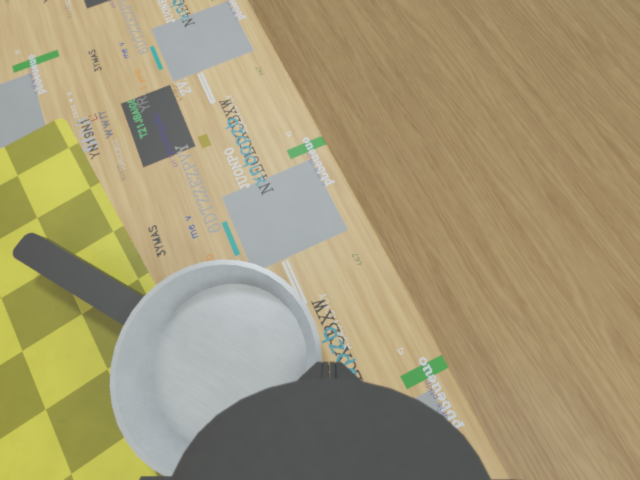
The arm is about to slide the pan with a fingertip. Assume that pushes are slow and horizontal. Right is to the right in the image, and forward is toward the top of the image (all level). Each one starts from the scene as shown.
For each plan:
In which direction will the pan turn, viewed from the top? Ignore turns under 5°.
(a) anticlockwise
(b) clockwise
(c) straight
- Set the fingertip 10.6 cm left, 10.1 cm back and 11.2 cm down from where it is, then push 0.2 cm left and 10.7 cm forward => b
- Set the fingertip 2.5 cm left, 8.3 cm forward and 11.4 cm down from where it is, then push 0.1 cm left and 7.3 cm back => b
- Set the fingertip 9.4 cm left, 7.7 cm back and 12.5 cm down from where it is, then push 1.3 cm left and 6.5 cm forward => b
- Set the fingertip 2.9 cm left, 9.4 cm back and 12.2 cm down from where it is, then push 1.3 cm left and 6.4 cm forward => a
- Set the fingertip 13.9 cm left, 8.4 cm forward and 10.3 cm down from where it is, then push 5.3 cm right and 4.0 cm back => b
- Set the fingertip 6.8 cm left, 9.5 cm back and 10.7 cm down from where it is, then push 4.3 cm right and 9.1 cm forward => a
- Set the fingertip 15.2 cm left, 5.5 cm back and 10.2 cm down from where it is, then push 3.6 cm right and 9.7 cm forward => b
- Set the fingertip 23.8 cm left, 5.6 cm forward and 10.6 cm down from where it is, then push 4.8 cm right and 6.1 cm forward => b
